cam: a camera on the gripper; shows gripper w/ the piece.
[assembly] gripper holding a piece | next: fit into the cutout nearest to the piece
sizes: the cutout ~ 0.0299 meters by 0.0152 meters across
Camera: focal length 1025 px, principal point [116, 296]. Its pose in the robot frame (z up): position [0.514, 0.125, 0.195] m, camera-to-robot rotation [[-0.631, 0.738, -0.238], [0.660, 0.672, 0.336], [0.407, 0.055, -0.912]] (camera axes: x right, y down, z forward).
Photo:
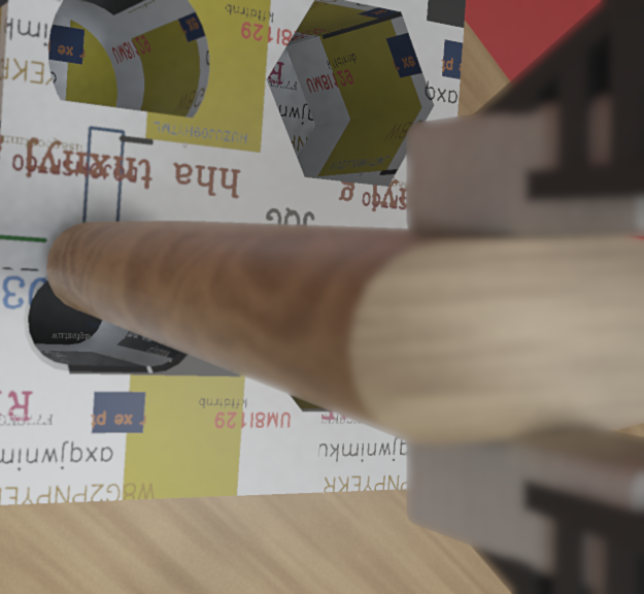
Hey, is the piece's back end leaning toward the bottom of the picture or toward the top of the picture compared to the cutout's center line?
Down
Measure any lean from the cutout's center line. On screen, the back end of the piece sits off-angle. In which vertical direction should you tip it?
Up
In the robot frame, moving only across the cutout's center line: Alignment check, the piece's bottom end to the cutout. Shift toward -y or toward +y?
+y
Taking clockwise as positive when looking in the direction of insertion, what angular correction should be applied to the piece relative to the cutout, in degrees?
5°
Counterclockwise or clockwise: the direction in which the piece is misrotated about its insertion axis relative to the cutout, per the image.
counterclockwise
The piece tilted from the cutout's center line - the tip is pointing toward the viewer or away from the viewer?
Away
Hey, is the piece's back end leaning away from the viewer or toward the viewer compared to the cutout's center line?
Toward
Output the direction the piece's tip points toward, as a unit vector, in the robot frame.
[-0.11, 0.08, -0.99]
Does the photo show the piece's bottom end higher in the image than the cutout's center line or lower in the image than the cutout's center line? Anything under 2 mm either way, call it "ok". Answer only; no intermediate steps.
Higher
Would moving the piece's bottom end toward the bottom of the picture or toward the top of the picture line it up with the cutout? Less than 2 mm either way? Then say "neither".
Down
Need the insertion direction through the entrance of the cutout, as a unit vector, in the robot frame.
[0.00, 0.00, -1.00]
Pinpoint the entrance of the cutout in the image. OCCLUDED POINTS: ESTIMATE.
[114, 320]
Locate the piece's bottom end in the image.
[134, 265]
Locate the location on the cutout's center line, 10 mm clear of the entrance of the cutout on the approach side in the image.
[140, 325]
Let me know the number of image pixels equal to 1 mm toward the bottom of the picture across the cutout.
6.0
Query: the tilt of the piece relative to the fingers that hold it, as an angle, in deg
8°
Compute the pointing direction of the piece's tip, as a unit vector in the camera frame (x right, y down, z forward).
[-0.28, -0.08, 0.96]
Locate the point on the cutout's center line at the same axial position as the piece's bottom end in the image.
[132, 324]
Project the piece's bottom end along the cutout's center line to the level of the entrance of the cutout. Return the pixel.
[116, 264]
